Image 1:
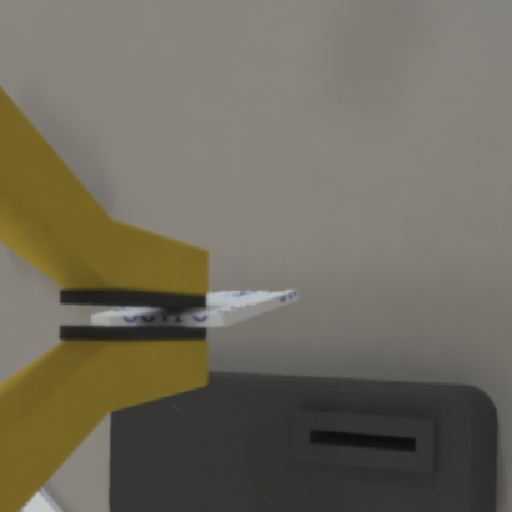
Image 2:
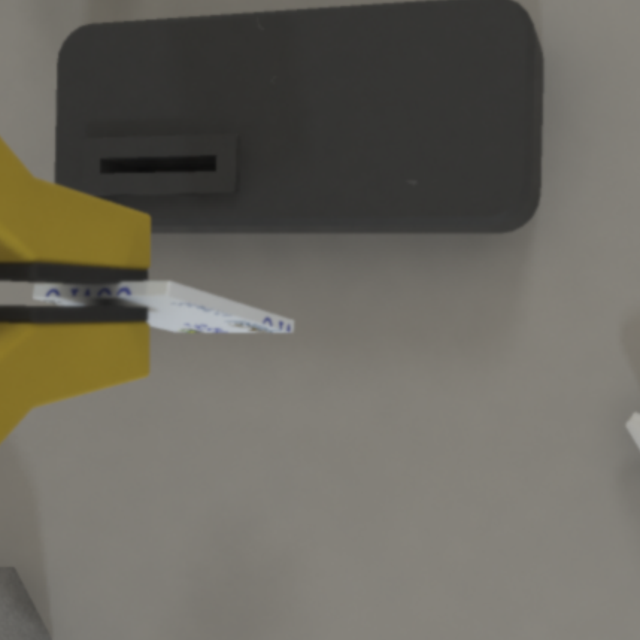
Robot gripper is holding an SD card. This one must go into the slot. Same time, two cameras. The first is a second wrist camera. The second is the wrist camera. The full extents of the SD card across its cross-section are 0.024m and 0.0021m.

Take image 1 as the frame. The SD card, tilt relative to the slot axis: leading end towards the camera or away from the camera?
Away

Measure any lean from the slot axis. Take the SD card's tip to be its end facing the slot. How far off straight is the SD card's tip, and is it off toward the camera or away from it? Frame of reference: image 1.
7°, away from the camera

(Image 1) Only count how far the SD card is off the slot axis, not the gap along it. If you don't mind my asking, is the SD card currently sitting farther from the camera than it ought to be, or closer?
farther

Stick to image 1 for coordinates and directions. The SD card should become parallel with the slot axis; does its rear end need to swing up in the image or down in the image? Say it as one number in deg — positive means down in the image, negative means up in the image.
-11

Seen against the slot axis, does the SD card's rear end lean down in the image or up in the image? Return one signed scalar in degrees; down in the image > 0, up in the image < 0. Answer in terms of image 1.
11
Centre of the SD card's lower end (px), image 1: [244, 295]
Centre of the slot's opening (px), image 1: [361, 440]
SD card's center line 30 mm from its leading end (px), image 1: [162, 319]
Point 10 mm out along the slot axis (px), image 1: [339, 448]
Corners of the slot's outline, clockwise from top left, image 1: [309, 429], [416, 437], [415, 452], [309, 443]
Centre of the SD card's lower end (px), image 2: [234, 326]
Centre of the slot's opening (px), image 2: [157, 164]
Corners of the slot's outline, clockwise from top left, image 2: [100, 157], [216, 155], [216, 171], [100, 173]
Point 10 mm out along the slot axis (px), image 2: [126, 155]
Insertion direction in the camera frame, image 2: [0.24, 0.00, 0.97]
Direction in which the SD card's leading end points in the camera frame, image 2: [0.38, 0.18, 0.91]
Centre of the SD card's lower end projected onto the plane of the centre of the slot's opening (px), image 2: [261, 325]
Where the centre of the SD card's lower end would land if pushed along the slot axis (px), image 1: [273, 298]
